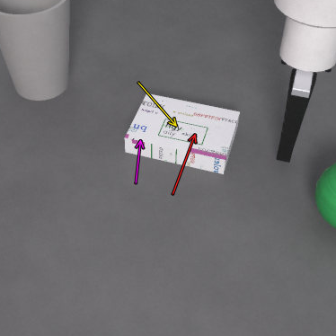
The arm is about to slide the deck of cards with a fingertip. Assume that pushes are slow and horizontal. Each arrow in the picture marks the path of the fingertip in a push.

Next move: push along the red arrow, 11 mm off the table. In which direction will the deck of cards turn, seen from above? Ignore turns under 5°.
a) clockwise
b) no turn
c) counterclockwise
c
